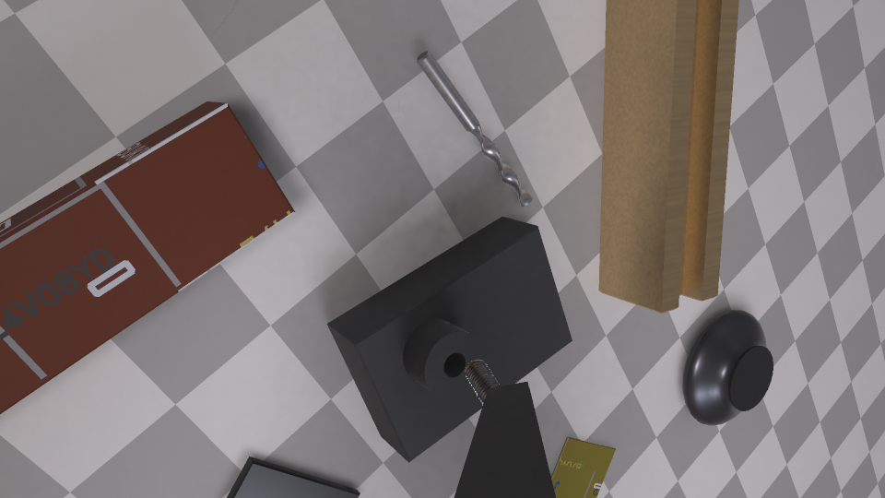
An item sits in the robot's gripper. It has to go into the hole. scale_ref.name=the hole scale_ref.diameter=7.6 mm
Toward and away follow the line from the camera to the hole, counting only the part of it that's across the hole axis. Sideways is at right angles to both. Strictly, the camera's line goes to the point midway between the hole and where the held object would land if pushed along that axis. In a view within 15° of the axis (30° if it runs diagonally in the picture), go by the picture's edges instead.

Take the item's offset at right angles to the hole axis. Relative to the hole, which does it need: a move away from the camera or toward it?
away

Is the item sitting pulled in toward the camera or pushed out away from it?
Pulled in toward the camera, 14.1 mm.

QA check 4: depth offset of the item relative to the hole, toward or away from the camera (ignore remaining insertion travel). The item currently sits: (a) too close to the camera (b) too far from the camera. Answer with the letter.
a

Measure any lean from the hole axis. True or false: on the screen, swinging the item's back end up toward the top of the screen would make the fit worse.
False

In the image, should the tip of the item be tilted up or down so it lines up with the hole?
down

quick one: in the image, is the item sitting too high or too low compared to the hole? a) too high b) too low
a
